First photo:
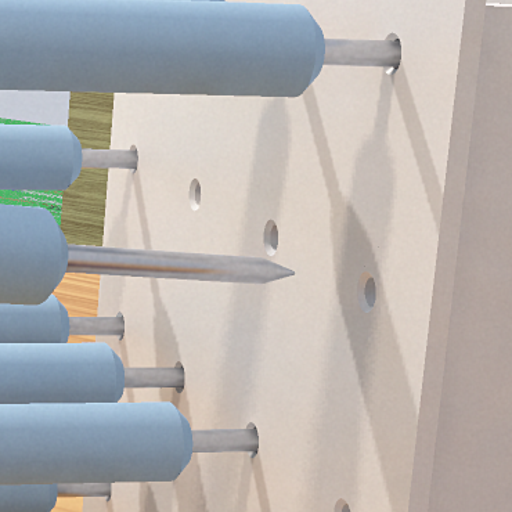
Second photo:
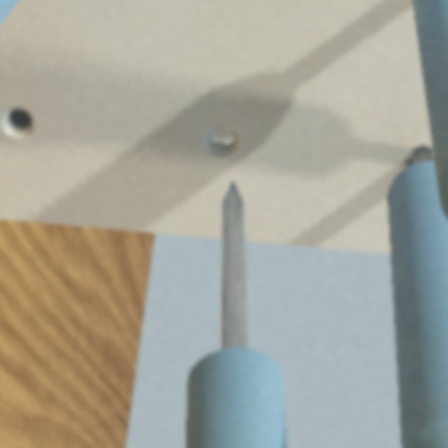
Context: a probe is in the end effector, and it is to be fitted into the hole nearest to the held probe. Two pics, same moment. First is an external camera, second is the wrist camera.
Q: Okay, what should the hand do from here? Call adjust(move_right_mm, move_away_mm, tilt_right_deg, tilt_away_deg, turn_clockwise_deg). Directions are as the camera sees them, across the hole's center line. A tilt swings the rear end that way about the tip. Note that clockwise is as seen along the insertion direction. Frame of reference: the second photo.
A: adjust(-2.6, -0.8, -7, -12, 0)
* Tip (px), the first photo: (293, 273)
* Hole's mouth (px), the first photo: (366, 292)
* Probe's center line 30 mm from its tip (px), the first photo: (66, 258)
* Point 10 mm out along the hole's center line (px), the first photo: (285, 291)
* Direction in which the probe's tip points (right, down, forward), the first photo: [0.90, 0.08, 0.43]
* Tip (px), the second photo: (233, 182)
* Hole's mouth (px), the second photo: (221, 141)
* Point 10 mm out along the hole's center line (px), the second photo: (214, 173)
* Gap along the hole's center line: 9.7 mm
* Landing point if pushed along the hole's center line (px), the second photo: (239, 150)
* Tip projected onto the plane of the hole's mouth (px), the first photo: (373, 273)
